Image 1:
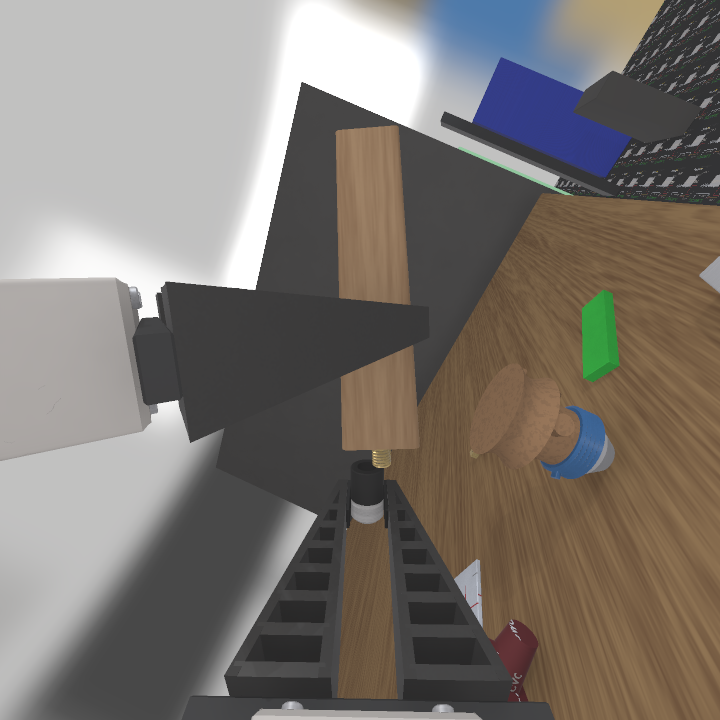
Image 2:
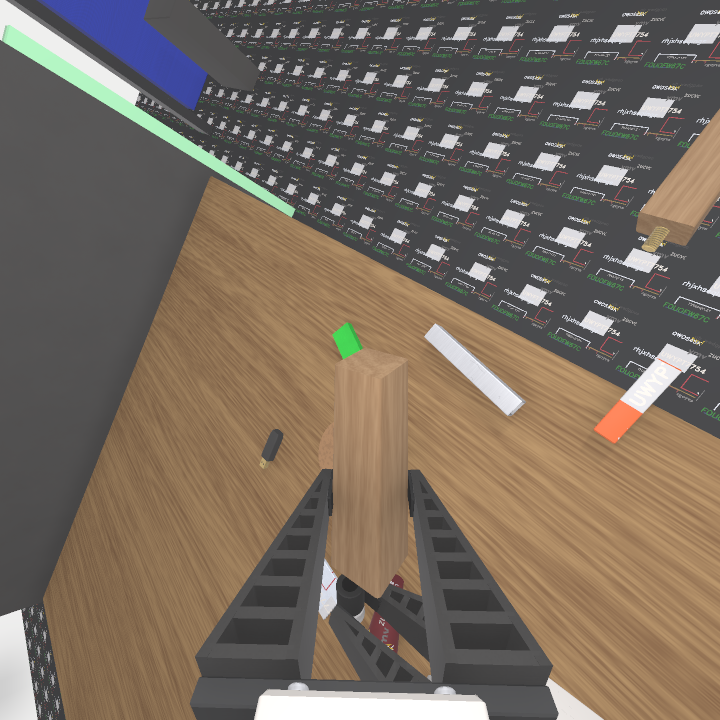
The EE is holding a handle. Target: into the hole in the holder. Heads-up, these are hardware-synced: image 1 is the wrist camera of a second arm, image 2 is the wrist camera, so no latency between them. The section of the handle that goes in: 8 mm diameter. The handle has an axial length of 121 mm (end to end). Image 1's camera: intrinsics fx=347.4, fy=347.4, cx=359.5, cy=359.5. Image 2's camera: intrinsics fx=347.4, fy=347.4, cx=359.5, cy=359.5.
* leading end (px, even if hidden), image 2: (370, 575)
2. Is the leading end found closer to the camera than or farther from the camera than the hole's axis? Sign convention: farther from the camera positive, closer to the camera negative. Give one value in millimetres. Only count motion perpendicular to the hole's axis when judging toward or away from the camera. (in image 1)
-8
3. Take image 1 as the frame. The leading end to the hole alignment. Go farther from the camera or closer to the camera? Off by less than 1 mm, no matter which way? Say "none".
farther
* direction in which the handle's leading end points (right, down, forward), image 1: [0.05, 0.98, 0.20]
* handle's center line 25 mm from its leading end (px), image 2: (370, 541)
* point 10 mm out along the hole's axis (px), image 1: (367, 444)
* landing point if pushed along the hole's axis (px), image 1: (381, 475)
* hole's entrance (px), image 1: (367, 466)
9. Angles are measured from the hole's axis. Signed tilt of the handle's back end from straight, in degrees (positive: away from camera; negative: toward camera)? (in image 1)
-2.5°
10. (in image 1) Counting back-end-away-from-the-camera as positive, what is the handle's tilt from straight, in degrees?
-2.5 degrees
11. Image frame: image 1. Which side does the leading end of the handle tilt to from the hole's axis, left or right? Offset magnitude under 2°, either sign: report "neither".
right
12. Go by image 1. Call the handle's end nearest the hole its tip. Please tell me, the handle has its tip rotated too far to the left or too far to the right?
Too far to the right.
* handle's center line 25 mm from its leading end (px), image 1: (379, 406)
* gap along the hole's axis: 5 mm
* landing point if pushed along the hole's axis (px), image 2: (370, 582)
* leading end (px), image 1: (381, 463)
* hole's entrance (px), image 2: (350, 583)
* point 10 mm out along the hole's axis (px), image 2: (349, 569)
